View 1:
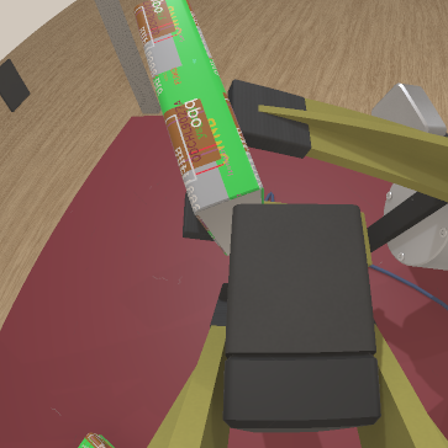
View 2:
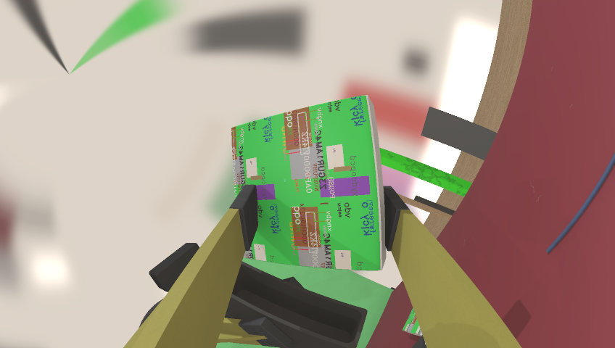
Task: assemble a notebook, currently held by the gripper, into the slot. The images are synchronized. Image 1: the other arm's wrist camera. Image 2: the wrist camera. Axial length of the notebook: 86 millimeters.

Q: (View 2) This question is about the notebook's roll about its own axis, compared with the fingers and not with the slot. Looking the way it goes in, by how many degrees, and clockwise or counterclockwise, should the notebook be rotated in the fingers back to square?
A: It should be rotated 26° counterclockwise back to square.

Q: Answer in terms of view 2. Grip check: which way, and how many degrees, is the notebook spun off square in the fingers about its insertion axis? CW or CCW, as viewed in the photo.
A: CW 26°

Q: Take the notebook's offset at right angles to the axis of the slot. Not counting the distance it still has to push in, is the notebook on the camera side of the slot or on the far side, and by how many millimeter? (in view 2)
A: On the far side, 15.4 mm.

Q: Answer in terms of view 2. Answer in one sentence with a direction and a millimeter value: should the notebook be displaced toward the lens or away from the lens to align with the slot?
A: It should be displaced 15.4 mm toward the lens.

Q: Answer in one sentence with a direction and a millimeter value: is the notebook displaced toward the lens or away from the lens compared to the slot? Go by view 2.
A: It is displaced 15.4 mm away from the lens.

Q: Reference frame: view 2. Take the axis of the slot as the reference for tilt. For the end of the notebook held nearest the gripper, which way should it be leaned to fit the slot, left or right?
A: right

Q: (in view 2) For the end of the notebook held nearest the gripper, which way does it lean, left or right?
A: left

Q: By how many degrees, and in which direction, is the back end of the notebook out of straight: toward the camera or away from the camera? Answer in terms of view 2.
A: 27°, away from the camera

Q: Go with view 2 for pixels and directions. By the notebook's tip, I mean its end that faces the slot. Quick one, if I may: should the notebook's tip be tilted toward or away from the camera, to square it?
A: Away

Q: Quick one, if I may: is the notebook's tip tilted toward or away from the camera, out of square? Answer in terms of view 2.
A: Toward

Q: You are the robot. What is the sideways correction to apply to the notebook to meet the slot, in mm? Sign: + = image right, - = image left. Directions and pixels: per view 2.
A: -11.1 mm

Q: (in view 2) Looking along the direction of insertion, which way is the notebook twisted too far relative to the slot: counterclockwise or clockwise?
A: clockwise

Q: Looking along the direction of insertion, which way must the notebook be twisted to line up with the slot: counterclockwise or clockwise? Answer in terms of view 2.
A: counterclockwise

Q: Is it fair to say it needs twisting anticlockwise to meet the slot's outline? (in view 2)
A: Yes
